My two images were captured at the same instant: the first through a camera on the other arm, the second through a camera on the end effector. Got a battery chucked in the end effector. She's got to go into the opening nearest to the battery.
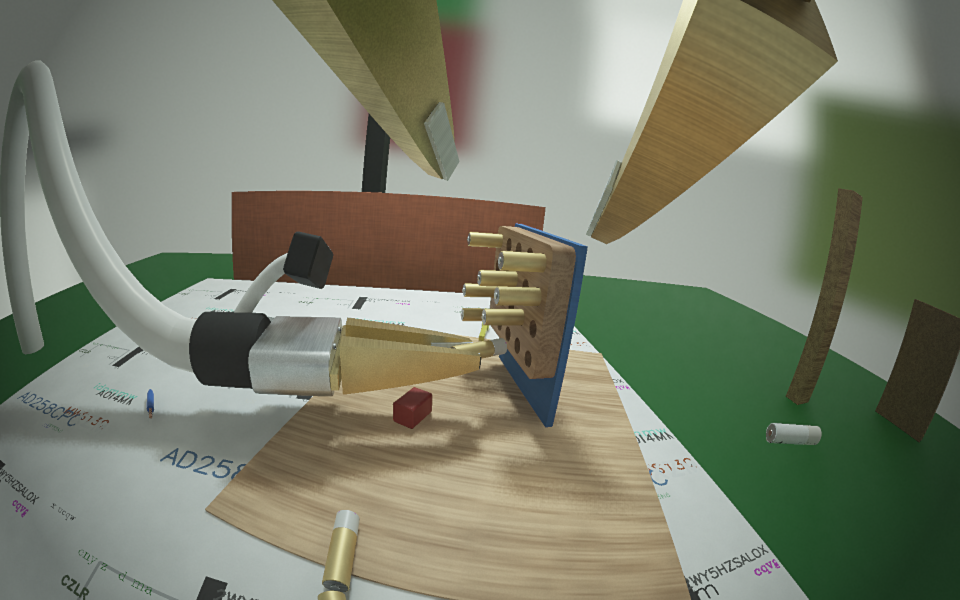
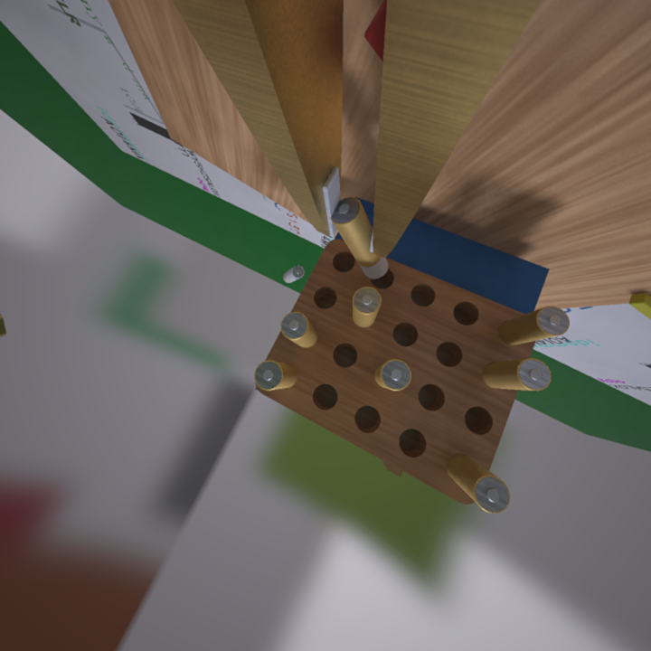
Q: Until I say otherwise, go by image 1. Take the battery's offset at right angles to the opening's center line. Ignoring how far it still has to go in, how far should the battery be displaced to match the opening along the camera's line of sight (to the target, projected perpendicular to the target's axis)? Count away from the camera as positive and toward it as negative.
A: +5 mm
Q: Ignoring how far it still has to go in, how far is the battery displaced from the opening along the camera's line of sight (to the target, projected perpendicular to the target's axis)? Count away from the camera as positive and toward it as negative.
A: -5 mm
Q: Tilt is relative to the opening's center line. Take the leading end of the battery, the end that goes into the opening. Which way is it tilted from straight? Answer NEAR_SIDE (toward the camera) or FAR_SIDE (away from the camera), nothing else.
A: FAR_SIDE
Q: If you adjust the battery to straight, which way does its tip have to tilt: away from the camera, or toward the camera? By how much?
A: Toward the camera, 20 degrees
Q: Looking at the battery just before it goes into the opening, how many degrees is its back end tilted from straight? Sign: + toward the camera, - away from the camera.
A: +20°
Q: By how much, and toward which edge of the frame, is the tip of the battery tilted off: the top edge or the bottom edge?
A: 8° toward the top edge
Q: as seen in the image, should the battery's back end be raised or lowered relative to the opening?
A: it should be raised.
